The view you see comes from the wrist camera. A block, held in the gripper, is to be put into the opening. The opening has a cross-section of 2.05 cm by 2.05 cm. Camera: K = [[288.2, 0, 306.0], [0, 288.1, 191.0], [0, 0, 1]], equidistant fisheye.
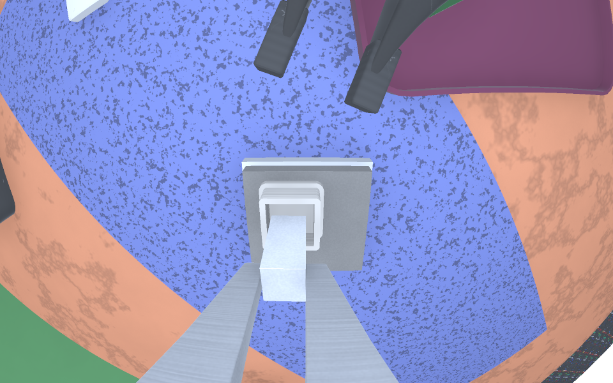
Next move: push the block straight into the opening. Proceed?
Yes. It's lined up and straight, so guide it straight in.
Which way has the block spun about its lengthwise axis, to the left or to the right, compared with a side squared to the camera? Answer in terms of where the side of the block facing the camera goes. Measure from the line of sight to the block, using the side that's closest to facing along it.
Left
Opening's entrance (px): (290,225)
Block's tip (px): (289,230)
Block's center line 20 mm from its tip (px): (286,257)
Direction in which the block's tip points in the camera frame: [0.00, -0.39, 0.92]
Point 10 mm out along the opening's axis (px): (288,238)
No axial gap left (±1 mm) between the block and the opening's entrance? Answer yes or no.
Yes
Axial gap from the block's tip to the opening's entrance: 1 mm
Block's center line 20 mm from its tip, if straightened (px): (286,257)
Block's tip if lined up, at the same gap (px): (290,226)
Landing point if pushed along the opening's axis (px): (289,229)
